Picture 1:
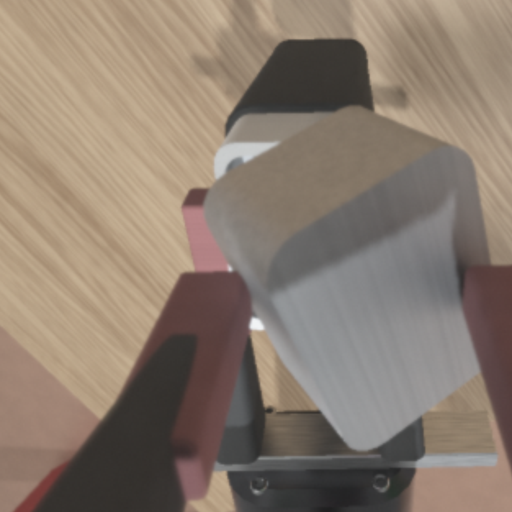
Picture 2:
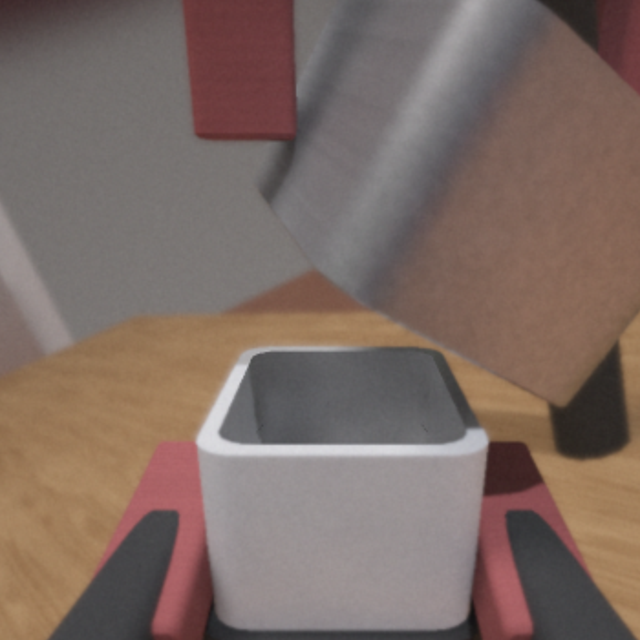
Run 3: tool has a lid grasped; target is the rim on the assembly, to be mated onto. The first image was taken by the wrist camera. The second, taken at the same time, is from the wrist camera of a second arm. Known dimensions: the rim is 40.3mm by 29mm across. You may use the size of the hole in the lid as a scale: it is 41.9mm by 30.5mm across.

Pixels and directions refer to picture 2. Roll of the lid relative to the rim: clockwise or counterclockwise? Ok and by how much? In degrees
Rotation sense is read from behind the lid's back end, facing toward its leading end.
18 degrees counterclockwise

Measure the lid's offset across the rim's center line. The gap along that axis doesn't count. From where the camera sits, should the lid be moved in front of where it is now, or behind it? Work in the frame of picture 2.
in front

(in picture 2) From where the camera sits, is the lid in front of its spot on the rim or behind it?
behind

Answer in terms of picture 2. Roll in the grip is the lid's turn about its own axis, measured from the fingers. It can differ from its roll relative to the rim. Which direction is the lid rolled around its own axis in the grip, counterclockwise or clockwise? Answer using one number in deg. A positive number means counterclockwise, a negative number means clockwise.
18

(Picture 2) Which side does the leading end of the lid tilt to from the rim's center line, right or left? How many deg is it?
30 degrees left

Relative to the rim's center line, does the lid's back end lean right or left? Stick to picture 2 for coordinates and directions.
Right

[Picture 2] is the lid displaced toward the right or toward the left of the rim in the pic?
toward the right

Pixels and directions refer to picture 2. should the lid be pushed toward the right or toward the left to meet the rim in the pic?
toward the left
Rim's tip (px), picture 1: [298, 243]
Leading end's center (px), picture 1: [328, 251]
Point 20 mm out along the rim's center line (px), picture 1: [290, 296]
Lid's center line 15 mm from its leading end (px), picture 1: [373, 289]
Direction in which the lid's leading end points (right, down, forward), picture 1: [-0.52, -0.46, 0.72]
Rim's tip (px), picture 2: [342, 388]
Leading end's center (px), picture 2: [395, 284]
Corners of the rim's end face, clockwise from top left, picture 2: [245, 346], [439, 346], [496, 455], [188, 455]
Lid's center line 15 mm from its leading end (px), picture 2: [468, 162]
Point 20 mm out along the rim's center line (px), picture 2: [342, 210]
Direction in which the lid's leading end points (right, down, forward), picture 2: [-0.50, 0.76, 0.41]
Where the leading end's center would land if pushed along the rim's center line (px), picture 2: [391, 378]
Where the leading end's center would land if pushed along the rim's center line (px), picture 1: [330, 224]
